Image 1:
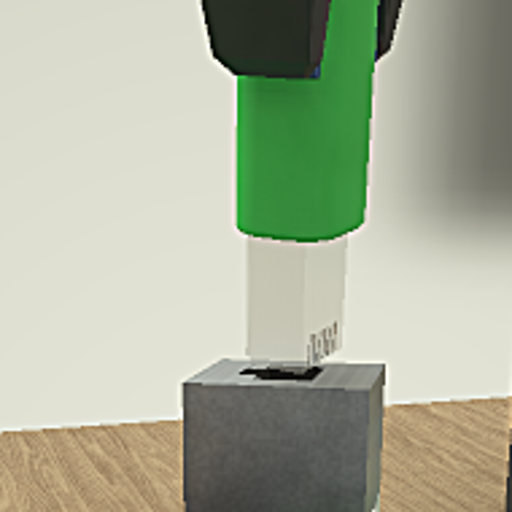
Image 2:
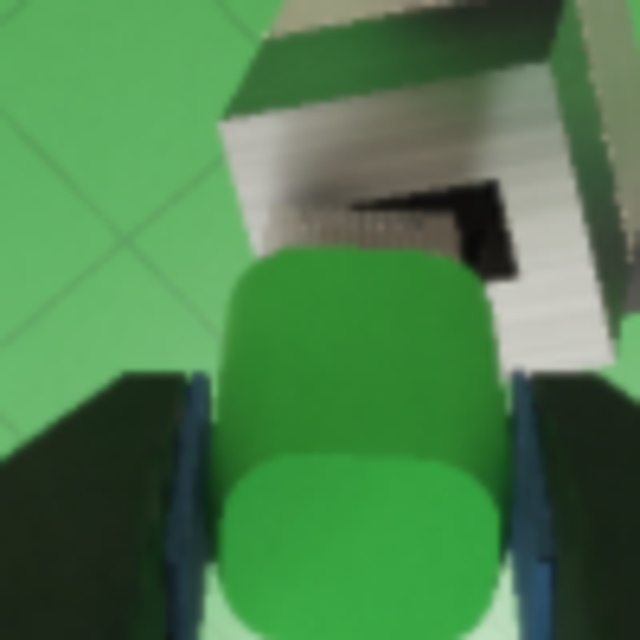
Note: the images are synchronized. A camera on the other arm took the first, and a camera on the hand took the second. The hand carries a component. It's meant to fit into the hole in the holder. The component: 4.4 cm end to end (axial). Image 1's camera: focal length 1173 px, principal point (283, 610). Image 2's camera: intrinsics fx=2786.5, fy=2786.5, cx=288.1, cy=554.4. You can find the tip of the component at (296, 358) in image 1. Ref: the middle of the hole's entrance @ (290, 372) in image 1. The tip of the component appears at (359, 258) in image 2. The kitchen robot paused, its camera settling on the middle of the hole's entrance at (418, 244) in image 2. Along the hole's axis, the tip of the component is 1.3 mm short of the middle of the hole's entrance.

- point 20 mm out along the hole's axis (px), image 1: (292, 190)
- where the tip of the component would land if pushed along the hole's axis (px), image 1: (296, 368)
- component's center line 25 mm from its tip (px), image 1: (304, 132)
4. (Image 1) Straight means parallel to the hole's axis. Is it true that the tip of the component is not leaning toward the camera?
Yes
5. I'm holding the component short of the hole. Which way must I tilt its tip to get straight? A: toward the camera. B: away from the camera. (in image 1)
A
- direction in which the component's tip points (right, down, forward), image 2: [0.02, -0.42, 0.91]
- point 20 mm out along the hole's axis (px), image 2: (370, 383)
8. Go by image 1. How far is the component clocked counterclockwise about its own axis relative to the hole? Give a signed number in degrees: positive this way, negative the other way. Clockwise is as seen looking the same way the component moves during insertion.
-16.6
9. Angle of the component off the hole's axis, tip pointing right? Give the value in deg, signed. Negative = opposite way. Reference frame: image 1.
-0.9
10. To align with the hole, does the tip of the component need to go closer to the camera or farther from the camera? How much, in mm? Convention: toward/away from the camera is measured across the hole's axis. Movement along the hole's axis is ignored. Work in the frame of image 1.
closer, 3.6 mm
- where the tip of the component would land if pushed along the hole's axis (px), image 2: (362, 251)
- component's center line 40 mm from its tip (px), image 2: (359, 520)
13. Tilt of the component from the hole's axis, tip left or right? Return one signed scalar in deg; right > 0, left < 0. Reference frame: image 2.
-7.0
